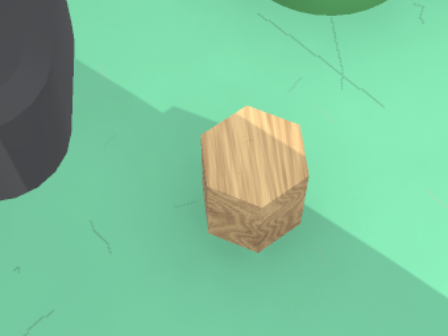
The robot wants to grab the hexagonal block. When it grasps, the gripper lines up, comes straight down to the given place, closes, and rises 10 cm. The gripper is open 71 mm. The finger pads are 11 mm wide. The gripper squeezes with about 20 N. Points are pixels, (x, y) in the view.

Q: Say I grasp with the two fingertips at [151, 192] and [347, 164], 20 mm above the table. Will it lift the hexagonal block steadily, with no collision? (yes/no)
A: yes
